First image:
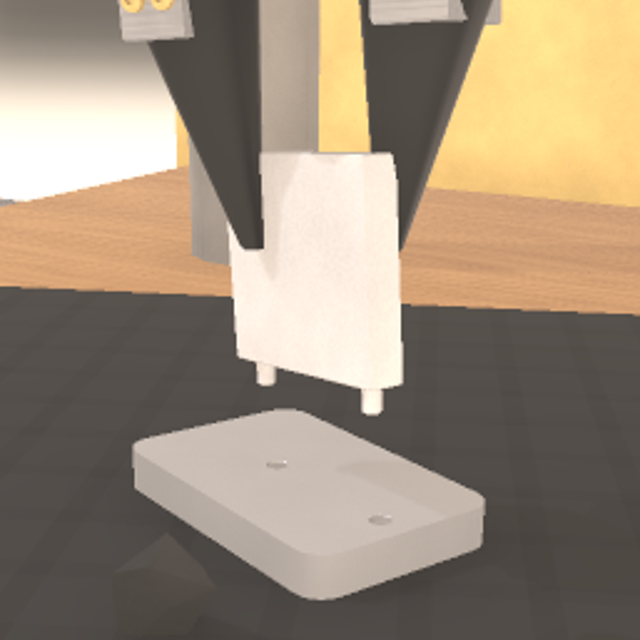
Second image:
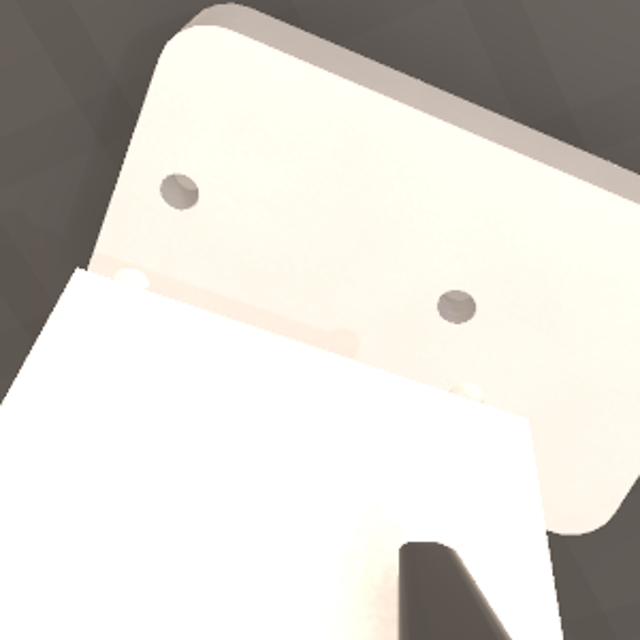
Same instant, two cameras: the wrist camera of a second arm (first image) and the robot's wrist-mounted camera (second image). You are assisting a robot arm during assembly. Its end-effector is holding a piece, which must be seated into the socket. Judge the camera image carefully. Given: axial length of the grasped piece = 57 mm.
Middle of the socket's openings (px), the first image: (326, 490)
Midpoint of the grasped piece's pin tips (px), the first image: (316, 397)
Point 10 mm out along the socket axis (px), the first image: (326, 453)
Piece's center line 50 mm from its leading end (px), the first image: (305, 185)
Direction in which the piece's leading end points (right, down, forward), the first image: [0.03, 0.95, 0.32]
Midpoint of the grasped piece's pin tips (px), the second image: (302, 339)
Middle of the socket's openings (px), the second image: (319, 250)
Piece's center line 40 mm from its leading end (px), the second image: (259, 612)
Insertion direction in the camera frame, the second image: [0.09, -0.37, 0.93]
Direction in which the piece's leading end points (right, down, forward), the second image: [0.00, -0.40, 0.91]
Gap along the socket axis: 24 mm
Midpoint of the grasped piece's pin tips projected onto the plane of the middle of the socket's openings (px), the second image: (335, 245)
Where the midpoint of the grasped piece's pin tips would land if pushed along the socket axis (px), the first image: (315, 490)
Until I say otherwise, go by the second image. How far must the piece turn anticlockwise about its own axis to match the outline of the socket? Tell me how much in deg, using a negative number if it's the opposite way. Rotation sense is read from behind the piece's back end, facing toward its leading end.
0
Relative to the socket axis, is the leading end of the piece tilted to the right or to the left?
Left
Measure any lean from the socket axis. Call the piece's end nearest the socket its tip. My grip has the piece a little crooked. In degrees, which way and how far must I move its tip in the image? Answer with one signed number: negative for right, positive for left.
-6°
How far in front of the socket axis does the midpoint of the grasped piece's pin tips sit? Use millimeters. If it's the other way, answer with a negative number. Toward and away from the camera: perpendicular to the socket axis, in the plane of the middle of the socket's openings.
2
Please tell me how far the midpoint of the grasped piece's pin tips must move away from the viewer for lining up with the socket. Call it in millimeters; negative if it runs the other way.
2
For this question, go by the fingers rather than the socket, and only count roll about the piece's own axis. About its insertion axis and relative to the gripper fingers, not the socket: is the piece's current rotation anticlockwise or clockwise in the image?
clockwise
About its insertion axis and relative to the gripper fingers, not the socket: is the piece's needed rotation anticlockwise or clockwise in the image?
anticlockwise
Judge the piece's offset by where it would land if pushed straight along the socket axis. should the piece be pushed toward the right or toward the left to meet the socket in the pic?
toward the left
